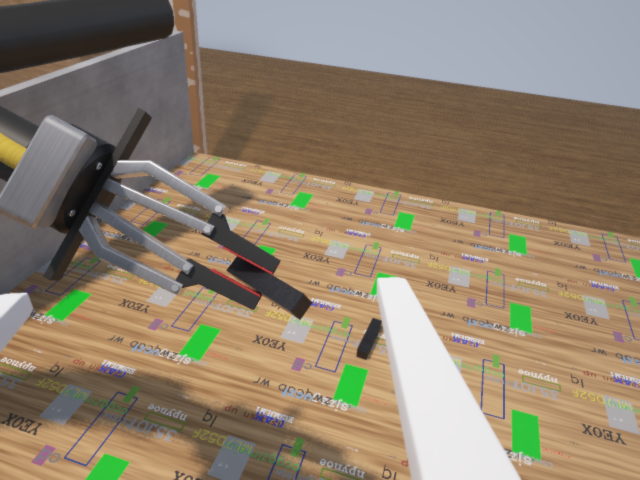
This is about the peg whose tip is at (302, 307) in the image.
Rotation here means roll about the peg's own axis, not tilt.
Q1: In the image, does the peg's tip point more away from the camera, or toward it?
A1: toward

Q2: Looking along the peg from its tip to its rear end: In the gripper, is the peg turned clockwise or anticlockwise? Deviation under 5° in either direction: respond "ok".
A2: clockwise

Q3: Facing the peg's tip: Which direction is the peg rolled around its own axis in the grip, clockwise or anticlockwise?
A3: clockwise
